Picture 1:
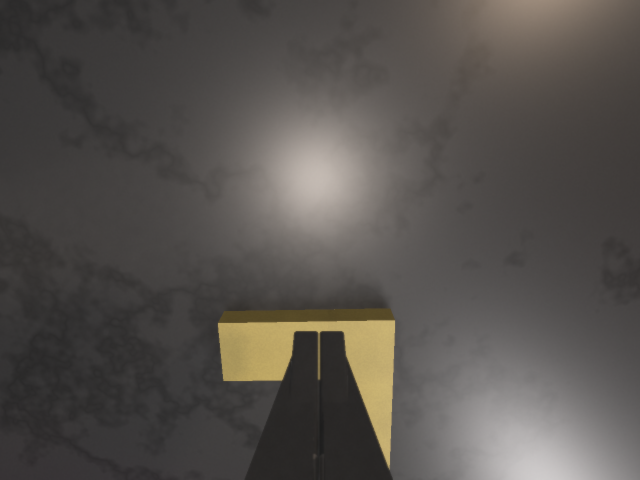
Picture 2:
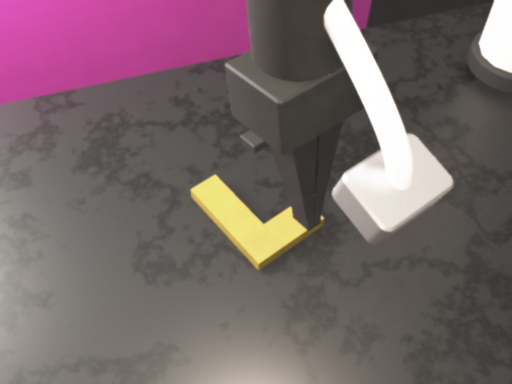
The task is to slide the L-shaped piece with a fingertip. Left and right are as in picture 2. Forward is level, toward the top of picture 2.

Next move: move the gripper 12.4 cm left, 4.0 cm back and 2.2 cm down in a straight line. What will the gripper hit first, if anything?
Nothing
